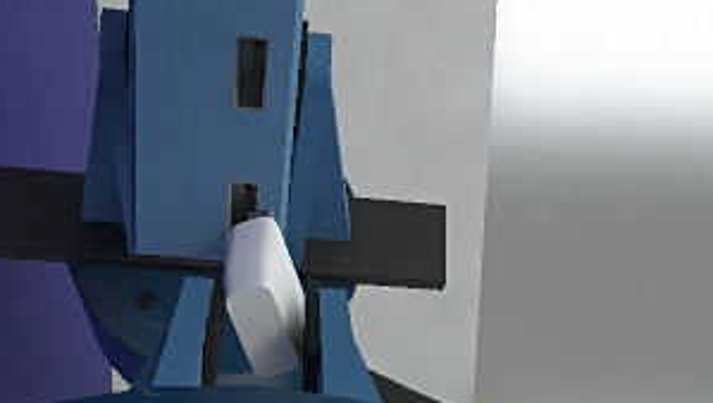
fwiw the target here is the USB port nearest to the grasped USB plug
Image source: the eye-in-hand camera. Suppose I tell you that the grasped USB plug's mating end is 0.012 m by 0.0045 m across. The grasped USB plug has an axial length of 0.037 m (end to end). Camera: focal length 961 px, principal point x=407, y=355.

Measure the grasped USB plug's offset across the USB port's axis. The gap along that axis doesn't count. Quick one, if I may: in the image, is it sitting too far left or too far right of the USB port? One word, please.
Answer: right
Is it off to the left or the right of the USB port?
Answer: right
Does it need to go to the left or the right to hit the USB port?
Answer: left
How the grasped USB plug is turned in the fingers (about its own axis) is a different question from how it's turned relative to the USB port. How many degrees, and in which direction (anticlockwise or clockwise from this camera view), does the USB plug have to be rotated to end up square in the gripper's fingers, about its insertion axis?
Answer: 23°, clockwise
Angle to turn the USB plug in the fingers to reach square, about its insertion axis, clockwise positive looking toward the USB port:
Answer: +23°
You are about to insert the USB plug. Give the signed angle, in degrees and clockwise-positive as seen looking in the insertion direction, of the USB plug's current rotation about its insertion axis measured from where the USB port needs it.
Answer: -23°
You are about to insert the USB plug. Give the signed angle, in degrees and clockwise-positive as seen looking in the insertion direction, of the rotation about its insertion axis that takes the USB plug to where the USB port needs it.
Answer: +23°
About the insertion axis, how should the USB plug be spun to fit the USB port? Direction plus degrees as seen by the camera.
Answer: CW 23°
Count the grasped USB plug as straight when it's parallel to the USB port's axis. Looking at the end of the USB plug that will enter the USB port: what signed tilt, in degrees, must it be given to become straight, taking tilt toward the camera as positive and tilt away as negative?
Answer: 2°
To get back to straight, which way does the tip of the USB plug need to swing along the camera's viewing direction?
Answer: Toward the camera
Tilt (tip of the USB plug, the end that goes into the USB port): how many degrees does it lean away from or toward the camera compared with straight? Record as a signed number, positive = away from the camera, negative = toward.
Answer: 2°
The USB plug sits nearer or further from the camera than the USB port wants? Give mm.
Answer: Further, 3.1 mm.
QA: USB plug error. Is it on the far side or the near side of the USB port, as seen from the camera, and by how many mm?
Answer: Far side, 3.1 mm
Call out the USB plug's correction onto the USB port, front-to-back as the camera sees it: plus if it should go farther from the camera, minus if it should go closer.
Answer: -3.1 mm
